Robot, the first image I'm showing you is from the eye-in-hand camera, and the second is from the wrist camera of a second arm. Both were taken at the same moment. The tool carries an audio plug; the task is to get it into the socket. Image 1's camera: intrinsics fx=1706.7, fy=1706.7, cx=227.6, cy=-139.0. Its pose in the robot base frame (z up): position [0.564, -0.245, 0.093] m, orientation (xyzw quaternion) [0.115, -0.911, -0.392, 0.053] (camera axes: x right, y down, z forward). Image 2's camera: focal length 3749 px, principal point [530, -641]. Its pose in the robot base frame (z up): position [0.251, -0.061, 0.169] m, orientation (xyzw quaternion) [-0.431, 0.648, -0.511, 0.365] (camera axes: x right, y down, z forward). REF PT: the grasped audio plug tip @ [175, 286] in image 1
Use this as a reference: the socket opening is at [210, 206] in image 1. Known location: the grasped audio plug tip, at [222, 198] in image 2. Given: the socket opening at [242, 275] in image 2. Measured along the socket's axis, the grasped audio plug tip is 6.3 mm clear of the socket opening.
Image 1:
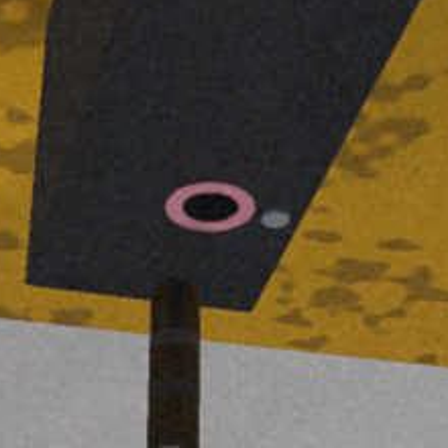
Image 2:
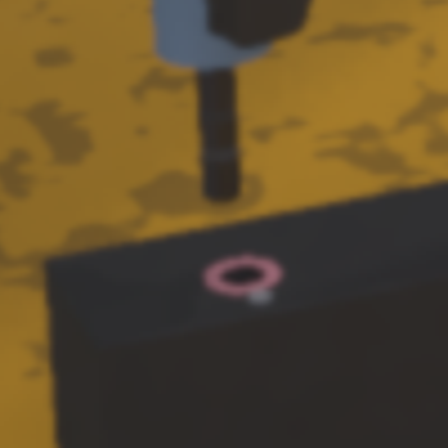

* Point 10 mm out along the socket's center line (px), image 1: [210, 333]
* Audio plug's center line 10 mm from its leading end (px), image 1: [173, 422]
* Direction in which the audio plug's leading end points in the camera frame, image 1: [-0.01, -0.73, 0.69]
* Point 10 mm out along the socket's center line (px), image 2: [236, 166]
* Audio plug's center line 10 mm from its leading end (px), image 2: [216, 89]
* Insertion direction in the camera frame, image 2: [0.03, 0.98, 0.21]
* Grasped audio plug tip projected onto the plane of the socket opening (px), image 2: [226, 266]
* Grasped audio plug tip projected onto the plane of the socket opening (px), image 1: [176, 208]
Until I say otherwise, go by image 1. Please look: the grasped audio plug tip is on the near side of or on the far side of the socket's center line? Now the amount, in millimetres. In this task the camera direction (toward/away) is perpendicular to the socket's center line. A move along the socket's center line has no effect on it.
0 mm
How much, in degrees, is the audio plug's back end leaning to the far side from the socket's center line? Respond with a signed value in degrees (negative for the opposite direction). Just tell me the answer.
0
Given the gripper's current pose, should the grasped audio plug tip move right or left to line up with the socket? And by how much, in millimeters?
Right, 2 mm
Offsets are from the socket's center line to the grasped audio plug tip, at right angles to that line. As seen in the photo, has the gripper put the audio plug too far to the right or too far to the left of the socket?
It has put it too far to the left.
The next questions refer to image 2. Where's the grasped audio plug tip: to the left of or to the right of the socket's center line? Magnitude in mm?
Left, 1 mm
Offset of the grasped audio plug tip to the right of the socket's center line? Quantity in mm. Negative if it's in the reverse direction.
-1
